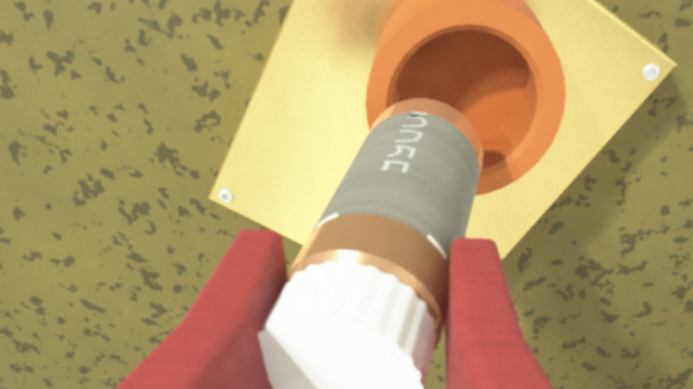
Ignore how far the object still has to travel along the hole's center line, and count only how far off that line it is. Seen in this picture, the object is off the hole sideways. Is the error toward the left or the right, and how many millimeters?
Toward the left, 10.4 mm

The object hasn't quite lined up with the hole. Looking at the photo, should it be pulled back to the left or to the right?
It should be pulled back to the right.

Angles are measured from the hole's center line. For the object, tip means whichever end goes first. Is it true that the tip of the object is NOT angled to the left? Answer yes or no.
yes

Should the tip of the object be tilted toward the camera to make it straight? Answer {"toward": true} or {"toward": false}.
{"toward": false}

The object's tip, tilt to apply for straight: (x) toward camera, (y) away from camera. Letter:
y

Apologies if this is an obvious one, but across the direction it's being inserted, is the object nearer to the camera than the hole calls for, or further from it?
further
